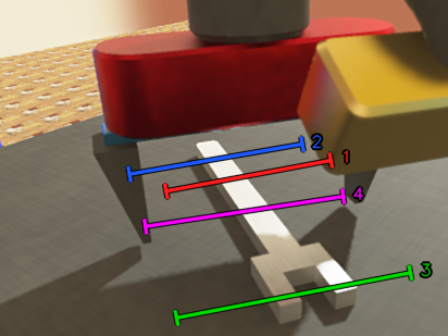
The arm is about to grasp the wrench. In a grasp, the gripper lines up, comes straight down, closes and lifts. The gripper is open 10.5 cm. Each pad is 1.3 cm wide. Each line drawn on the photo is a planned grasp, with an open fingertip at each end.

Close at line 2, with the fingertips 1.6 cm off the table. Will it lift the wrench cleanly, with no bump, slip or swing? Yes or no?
No
